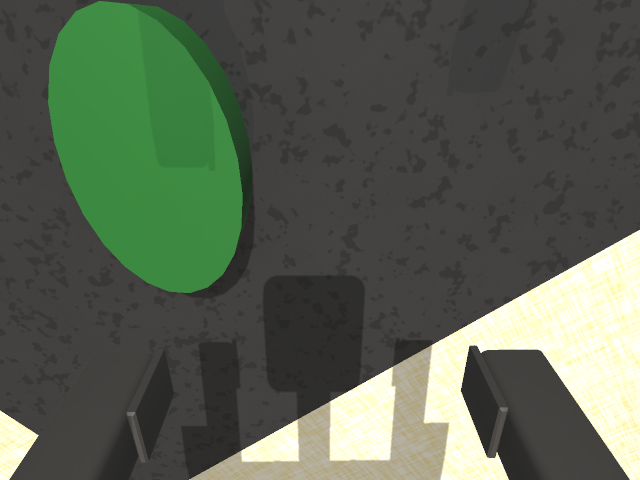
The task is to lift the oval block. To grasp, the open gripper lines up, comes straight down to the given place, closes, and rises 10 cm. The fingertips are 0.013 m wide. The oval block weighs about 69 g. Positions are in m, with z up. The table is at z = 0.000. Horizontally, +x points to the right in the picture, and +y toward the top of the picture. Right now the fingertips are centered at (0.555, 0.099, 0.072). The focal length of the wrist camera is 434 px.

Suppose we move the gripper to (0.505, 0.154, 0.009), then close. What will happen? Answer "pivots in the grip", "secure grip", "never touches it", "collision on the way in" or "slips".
secure grip
